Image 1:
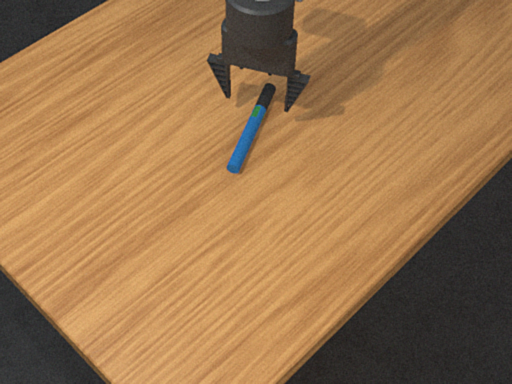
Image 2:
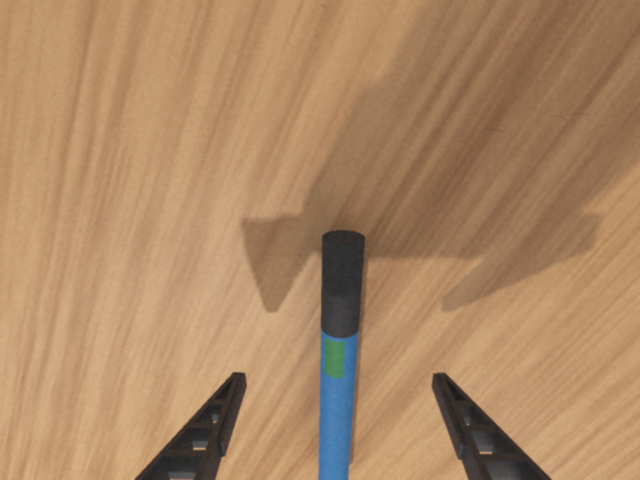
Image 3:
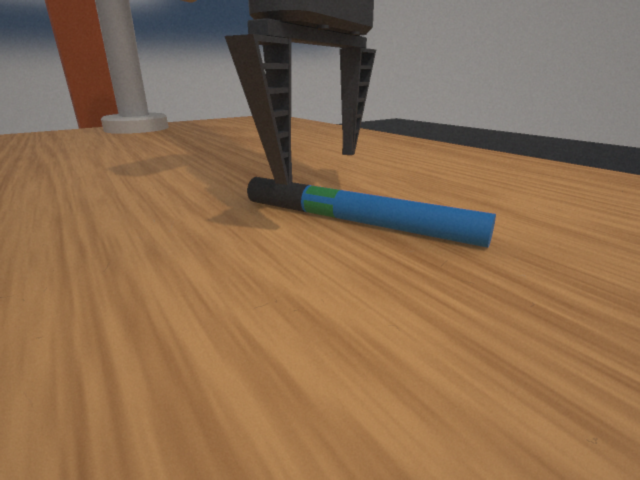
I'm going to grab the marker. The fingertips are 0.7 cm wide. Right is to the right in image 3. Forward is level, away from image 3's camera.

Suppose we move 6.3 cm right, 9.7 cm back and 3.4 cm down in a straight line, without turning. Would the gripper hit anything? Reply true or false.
true
